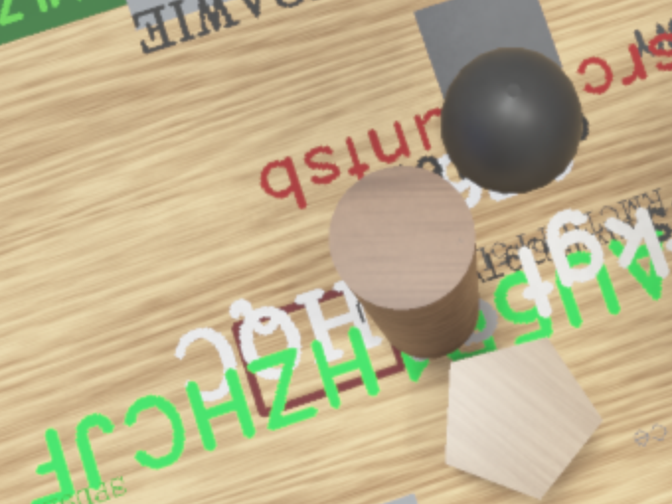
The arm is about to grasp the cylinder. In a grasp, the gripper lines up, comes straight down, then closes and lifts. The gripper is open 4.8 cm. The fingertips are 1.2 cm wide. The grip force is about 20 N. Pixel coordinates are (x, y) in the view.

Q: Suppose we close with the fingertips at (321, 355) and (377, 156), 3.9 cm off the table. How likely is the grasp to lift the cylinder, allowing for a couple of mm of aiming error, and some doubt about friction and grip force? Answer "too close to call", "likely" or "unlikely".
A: unlikely
